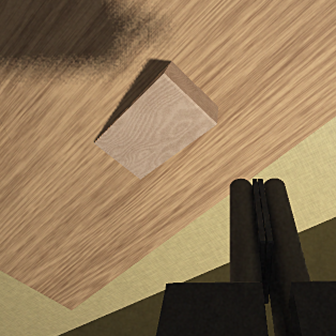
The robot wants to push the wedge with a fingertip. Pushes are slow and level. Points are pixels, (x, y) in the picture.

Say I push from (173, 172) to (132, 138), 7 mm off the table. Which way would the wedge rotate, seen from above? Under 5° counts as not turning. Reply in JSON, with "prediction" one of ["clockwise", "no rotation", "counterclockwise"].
{"prediction": "clockwise"}
